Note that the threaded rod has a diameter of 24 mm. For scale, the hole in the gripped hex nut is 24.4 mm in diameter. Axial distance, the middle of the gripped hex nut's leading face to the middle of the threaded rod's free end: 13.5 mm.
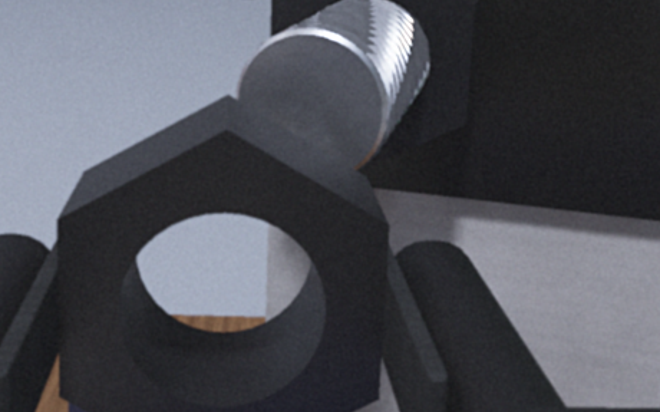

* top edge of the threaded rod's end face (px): [309, 34]
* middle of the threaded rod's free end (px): [308, 108]
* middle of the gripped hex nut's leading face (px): [224, 250]
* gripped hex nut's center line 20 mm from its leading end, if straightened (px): [168, 310]
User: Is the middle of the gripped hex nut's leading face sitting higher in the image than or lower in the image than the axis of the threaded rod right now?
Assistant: lower
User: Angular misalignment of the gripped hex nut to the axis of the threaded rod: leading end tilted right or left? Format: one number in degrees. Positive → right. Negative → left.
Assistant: -19
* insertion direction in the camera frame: [0.28, -0.21, 0.94]
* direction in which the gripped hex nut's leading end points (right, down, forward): [-0.05, -0.20, 0.98]
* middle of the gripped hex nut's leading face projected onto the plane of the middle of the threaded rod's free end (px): [254, 218]
